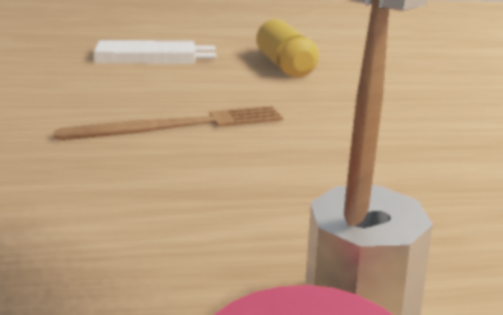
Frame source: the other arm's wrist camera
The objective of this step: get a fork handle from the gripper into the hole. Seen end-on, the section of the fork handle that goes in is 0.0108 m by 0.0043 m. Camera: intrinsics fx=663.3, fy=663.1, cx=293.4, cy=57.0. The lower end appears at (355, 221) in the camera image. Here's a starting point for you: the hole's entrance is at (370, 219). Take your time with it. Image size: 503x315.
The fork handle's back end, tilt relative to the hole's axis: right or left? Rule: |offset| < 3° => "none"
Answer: none
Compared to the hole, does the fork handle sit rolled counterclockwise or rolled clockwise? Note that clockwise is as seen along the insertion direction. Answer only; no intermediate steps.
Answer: Counterclockwise
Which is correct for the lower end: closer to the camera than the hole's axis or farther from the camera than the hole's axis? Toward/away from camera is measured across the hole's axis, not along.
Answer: Closer
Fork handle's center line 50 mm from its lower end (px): (372, 70)
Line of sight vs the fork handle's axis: 58°
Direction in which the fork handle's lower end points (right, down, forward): [-0.07, 0.94, 0.32]
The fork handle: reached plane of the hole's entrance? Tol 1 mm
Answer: Yes
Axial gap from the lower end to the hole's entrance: 0.5 mm
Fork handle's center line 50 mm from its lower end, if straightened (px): (369, 68)
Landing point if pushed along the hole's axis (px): (354, 223)
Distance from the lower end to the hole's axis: 5.9 mm
